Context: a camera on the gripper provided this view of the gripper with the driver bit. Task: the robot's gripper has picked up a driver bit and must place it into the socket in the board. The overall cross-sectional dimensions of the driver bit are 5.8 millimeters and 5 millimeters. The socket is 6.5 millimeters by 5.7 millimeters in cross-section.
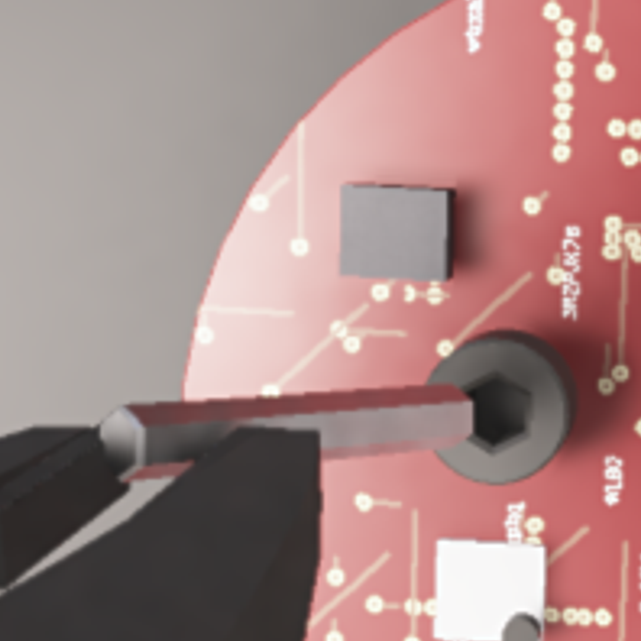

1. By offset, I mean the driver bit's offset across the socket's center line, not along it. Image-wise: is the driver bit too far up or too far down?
Too far up
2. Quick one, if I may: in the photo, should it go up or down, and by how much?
Down, 0.6 mm
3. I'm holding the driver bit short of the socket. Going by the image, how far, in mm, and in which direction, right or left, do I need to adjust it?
2.7 mm, right
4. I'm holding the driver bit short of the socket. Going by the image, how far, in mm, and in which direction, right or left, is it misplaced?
2.7 mm, left
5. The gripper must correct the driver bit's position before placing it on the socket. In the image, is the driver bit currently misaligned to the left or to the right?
To the left
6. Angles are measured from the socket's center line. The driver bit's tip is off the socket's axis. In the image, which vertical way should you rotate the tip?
Up
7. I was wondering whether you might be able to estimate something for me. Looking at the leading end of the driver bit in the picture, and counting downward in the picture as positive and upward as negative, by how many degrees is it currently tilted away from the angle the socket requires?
+4°
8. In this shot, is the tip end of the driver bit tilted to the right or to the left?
It's tilted to the right.
